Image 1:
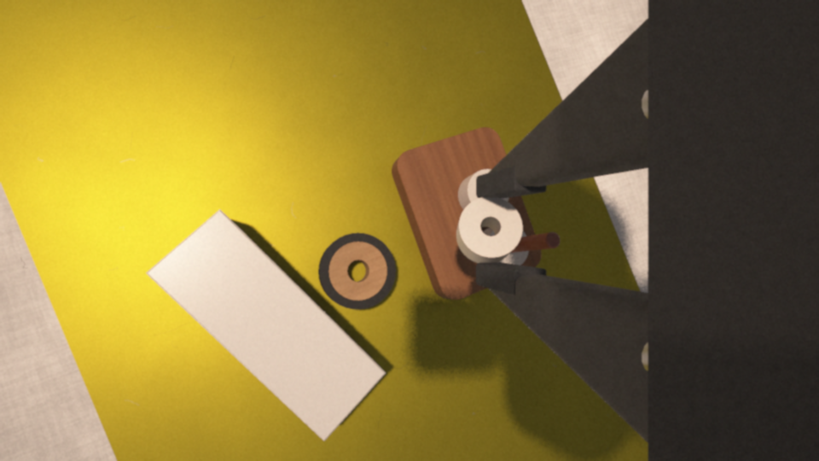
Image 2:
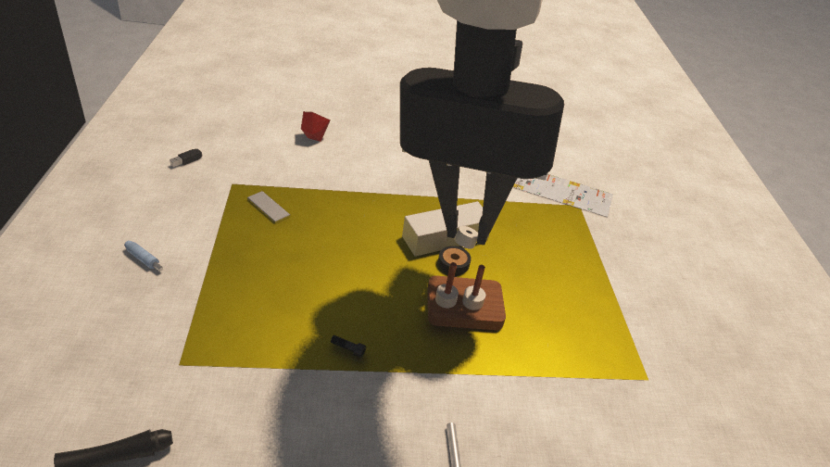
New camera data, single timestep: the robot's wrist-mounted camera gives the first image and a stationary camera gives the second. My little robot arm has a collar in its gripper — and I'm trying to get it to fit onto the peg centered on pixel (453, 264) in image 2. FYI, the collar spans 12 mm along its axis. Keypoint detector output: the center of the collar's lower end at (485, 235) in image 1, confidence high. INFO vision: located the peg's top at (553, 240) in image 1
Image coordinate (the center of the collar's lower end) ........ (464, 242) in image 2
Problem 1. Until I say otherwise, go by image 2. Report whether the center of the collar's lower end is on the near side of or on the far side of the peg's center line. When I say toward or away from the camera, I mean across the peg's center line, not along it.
far side
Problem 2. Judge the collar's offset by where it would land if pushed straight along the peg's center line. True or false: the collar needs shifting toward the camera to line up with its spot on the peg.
True
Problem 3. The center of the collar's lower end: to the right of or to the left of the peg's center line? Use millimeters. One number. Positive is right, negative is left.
5
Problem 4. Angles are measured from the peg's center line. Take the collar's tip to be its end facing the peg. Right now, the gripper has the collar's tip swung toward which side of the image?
Left
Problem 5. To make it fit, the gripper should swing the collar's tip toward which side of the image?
Right
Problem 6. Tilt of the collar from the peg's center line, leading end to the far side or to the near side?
near side
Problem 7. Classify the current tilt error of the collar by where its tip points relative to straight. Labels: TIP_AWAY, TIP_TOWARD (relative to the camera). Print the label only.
TIP_TOWARD
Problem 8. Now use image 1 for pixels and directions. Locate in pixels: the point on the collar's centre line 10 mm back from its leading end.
(489, 228)
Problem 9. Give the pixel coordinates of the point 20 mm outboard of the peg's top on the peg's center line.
(587, 235)
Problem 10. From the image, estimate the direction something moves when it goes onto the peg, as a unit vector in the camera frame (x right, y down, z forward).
[-0.26, 0.10, 0.96]
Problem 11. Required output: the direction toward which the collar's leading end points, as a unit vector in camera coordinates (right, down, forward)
[0.03, 0.26, 0.97]
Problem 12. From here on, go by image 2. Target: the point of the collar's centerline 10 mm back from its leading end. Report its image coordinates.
(468, 233)
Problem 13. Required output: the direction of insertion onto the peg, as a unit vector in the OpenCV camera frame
[-0.11, 0.75, 0.65]
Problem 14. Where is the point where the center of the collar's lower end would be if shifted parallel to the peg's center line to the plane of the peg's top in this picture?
(463, 245)
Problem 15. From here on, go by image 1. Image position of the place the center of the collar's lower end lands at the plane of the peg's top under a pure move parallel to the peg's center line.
(481, 236)
